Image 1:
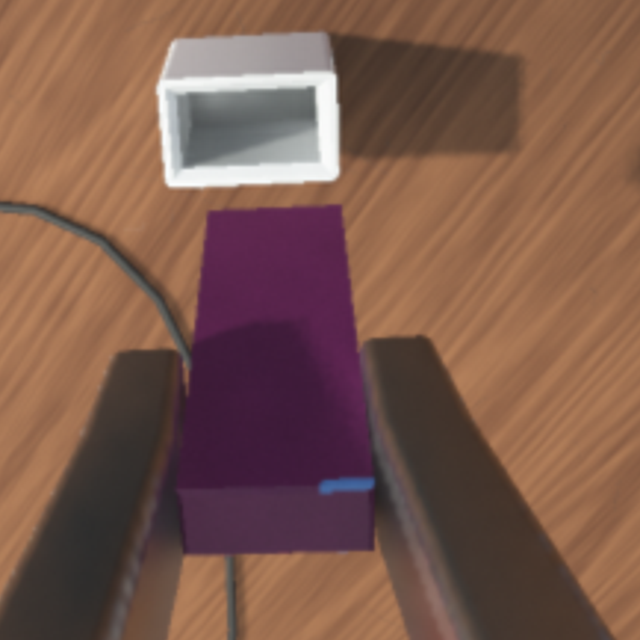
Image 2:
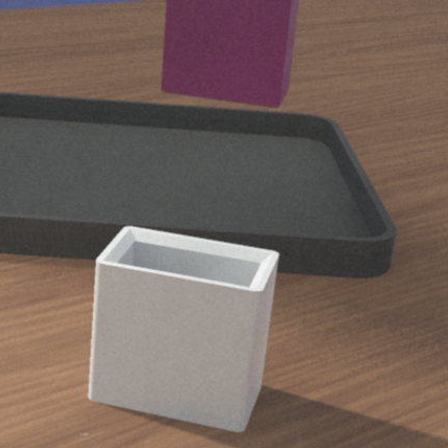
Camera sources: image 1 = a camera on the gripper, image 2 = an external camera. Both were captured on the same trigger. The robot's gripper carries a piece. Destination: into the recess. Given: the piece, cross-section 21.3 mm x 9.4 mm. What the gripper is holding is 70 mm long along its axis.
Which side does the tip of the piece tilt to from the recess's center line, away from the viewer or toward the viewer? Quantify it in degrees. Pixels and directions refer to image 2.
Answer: Away, 4 degrees
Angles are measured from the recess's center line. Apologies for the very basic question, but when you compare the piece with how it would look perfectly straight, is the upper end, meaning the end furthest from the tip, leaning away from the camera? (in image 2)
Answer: No
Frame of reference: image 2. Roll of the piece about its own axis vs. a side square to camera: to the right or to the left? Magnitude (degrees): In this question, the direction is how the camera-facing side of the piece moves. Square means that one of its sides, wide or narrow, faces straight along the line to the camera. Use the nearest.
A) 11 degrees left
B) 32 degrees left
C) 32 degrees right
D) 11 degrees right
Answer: A
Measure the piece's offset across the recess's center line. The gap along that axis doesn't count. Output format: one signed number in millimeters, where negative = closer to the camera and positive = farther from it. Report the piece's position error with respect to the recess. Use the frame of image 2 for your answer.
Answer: -6
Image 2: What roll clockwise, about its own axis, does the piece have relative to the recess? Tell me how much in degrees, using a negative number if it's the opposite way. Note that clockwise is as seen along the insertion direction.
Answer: 0
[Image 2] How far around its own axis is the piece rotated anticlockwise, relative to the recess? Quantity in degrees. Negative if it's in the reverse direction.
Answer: 0
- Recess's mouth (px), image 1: (249, 131)
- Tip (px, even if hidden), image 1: (275, 232)
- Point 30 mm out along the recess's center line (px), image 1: (245, 189)
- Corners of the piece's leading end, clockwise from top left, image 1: (211, 211), (337, 206), (338, 252), (215, 257)
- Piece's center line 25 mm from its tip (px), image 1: (275, 311)
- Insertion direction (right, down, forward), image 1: [0.03, -0.42, 0.91]
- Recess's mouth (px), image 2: (189, 256)
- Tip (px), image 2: (224, 93)
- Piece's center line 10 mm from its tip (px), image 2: (229, 38)
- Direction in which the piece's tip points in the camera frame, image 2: [-0.05, 0.88, 0.47]
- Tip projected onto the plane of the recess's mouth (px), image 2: (206, 271)
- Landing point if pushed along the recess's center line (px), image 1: (275, 158)
